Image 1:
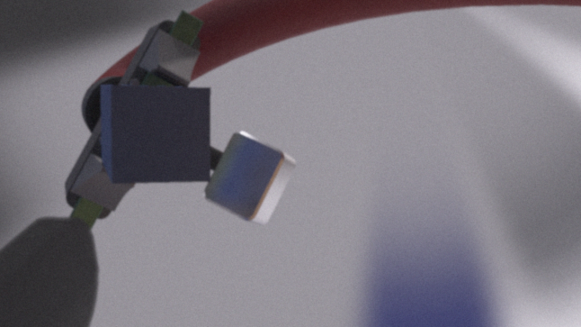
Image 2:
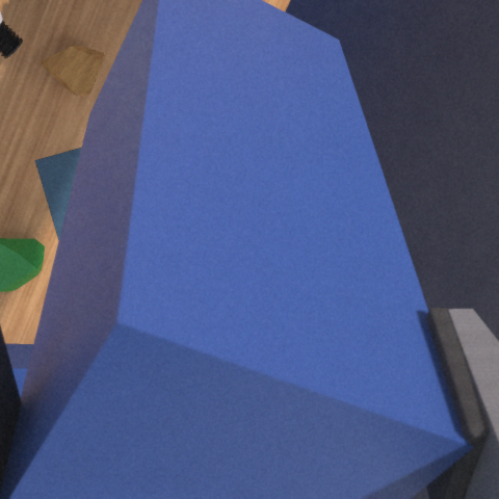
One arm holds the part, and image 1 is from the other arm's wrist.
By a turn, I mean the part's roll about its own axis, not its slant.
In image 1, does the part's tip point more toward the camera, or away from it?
Toward
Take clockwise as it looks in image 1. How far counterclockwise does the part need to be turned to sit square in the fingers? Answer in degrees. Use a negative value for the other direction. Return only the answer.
-28
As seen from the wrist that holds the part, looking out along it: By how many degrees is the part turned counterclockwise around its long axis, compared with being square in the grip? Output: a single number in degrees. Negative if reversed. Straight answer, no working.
-28
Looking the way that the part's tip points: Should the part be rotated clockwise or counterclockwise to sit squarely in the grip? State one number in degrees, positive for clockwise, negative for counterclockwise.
-28
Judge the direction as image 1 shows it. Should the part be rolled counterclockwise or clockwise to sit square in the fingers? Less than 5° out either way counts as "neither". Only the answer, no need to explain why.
Clockwise
